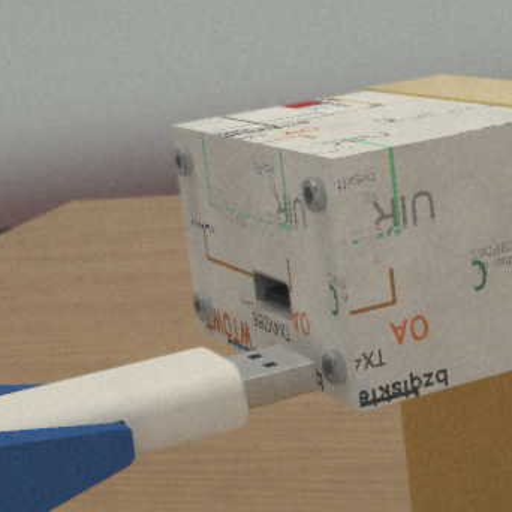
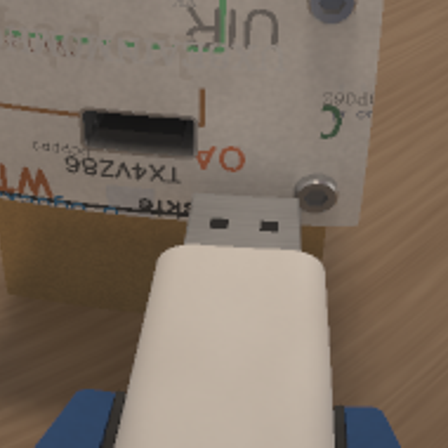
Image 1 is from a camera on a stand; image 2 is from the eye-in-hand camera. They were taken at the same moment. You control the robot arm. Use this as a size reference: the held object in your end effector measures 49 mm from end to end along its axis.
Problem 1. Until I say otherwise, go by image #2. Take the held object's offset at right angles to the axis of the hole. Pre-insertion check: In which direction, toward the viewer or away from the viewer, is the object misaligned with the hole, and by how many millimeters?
Away from the viewer, 6 mm

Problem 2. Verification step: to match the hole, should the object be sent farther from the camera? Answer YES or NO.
NO

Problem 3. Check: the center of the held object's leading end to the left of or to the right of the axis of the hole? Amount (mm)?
13 mm right

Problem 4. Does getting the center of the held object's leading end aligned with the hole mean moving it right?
No

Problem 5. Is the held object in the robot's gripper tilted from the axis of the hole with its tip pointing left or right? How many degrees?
0°

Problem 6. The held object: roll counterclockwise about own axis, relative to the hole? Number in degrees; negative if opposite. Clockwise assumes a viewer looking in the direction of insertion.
-1

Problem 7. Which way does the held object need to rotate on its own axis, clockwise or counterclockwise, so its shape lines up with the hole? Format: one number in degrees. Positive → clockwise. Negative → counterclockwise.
-1
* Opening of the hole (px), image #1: [272, 294]
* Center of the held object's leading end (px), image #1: [299, 366]
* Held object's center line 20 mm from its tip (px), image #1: [172, 399]
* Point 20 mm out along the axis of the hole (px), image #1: [150, 322]
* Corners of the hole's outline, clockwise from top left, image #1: [253, 271], [288, 284], [292, 318], [257, 303]
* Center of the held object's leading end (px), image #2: [245, 209]
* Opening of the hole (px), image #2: [138, 133]
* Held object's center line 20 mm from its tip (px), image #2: [235, 332]
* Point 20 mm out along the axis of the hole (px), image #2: [102, 243]
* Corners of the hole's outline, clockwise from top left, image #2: [82, 109], [194, 119], [194, 156], [84, 146]
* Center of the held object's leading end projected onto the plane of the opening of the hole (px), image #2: [246, 197]
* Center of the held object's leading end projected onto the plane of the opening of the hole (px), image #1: [314, 362]
